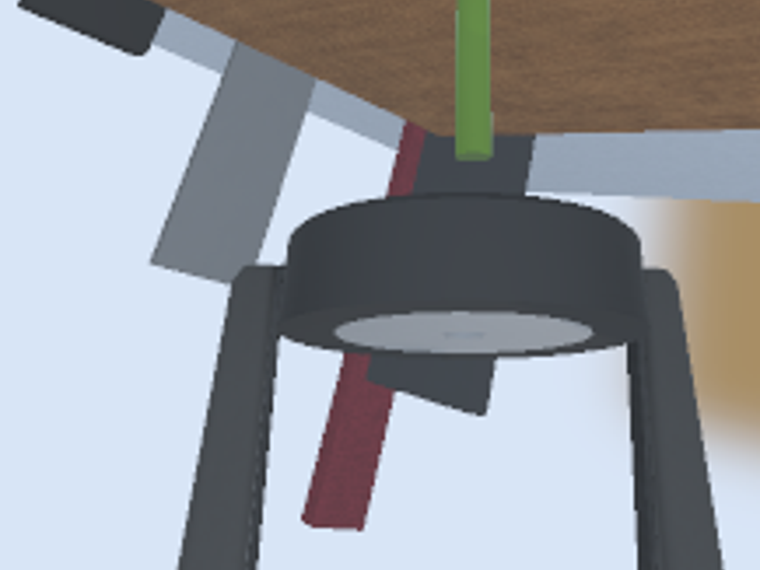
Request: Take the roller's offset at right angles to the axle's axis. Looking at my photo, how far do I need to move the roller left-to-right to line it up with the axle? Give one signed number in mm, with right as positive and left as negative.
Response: +1 mm

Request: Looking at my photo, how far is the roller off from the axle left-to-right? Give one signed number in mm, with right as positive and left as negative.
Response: -1 mm

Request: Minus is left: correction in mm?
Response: 1 mm

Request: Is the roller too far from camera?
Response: Yes

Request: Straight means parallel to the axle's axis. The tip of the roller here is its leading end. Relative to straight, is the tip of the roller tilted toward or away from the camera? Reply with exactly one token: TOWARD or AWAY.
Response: AWAY

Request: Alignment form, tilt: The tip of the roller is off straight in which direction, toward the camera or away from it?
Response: The tip is off straight by 5° away from the camera.

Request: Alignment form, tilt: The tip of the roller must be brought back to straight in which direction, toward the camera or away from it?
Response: The tip must be brought back 5° toward the camera.
